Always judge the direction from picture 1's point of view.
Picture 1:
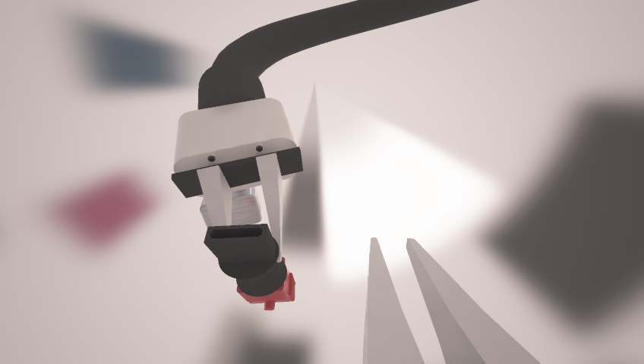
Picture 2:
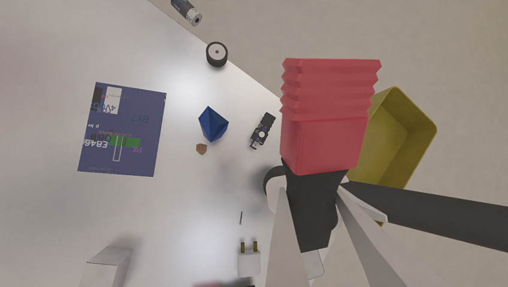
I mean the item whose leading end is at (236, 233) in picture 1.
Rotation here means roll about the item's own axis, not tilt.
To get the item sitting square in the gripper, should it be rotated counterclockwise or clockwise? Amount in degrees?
counterclockwise, 14 degrees
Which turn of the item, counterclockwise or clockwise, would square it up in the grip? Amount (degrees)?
counterclockwise, 14 degrees
